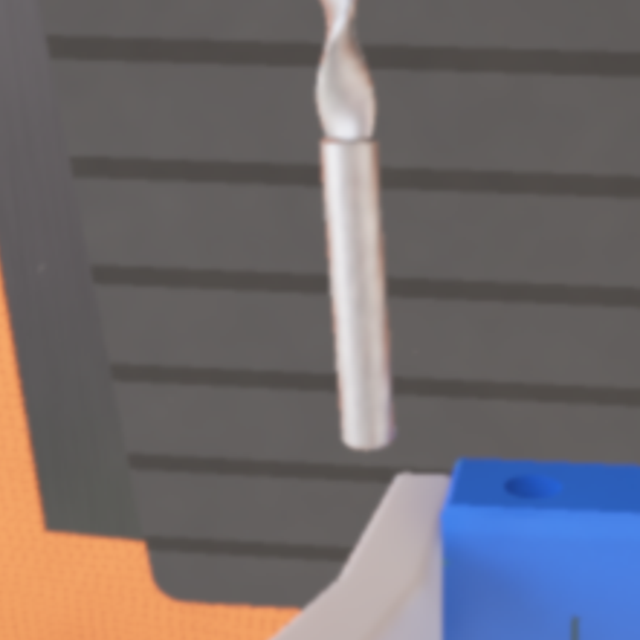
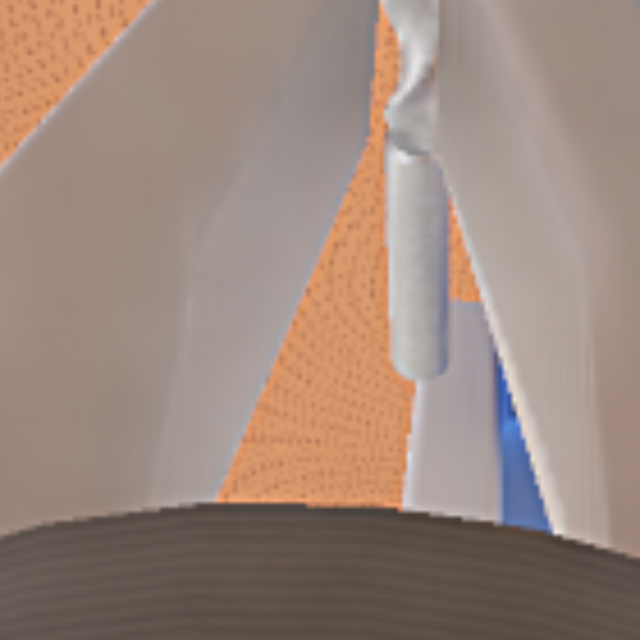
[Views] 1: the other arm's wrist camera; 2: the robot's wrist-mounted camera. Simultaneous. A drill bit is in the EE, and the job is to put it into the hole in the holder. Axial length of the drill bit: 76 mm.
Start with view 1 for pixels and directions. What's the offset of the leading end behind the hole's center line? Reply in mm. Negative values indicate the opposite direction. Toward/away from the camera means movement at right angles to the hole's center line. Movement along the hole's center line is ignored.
-2.1
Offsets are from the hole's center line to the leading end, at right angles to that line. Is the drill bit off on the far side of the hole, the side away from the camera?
No
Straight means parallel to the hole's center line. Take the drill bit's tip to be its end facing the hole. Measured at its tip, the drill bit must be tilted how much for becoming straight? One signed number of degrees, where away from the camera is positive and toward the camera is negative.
+1.8°
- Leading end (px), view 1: (369, 442)
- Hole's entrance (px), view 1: (532, 486)
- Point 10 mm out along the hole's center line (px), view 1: (534, 408)
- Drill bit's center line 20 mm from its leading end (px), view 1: (357, 270)
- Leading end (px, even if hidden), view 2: (420, 358)
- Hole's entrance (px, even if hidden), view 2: (601, 368)
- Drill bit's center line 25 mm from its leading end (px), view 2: (418, 200)
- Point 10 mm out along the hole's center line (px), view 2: (610, 313)
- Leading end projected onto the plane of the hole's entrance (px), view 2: (418, 395)
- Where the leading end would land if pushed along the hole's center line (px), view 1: (371, 495)
